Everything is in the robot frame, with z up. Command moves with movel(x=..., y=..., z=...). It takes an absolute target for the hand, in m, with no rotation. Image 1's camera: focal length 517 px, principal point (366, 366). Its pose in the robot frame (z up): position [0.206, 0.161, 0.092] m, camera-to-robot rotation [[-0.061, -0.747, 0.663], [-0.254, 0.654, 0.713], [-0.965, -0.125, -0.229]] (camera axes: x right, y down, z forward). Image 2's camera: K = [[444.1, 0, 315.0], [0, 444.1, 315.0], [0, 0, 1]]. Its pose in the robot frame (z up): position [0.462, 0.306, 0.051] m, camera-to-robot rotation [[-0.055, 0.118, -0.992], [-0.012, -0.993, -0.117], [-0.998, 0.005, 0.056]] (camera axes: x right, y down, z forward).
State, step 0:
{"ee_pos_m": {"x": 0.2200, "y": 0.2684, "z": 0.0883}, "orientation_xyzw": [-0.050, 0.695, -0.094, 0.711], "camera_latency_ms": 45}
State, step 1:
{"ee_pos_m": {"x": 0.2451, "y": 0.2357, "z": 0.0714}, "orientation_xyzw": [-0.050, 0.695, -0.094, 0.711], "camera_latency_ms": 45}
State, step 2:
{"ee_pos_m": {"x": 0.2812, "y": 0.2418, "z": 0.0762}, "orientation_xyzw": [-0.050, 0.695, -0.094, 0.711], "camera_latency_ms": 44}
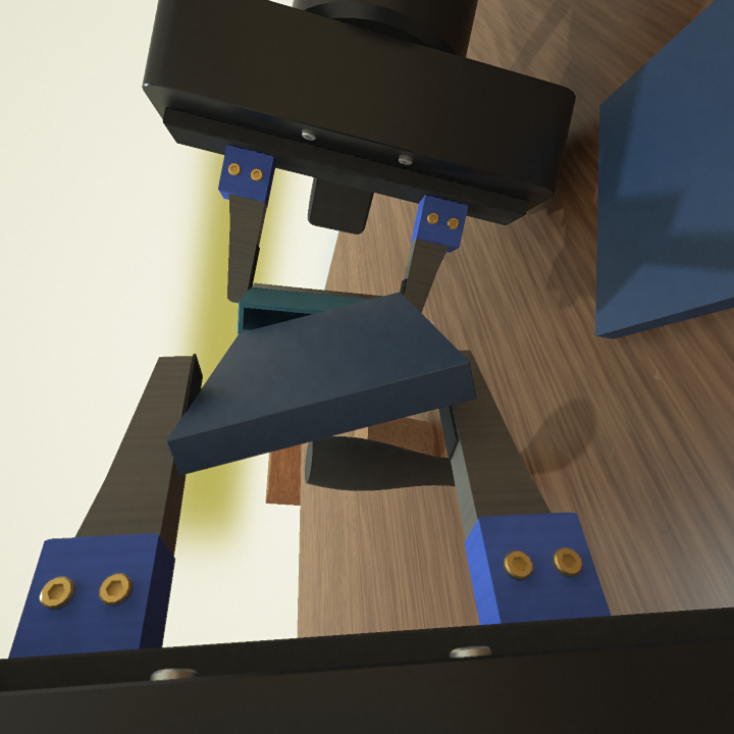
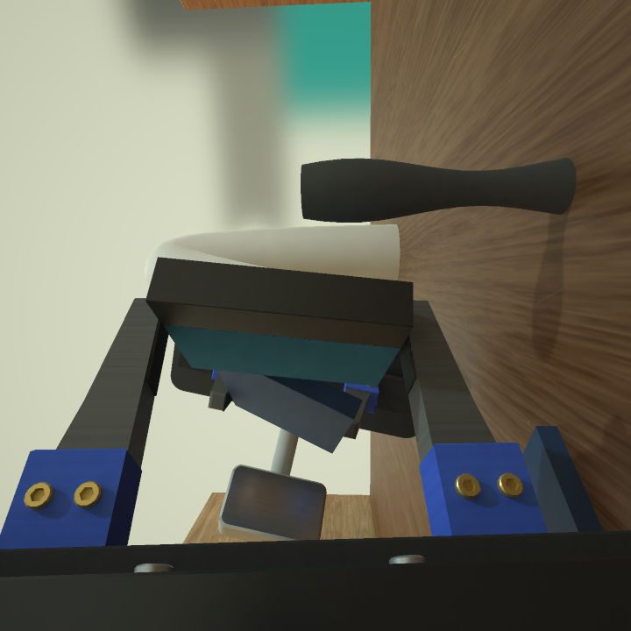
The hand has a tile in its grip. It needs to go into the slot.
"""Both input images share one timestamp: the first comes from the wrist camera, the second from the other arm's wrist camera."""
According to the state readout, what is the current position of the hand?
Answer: {"x": 0.2812, "y": 0.2418, "z": 0.0762}
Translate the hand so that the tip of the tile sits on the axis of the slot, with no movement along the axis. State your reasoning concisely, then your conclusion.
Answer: Now at {"x": 0.2812, "y": 0.2418, "z": 0.0762}
Move by {"x": -0.0013, "y": 0.0019, "z": -0.0011}
x: 0.2812 - 0.0013 = 0.2799
y: 0.2418 + 0.0019 = 0.2437
z: 0.0762 - 0.0011 = 0.0751
Answer: movel(x=0.2799, y=0.2437, z=0.0751)
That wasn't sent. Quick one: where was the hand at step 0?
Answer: {"x": 0.2200, "y": 0.2684, "z": 0.0883}
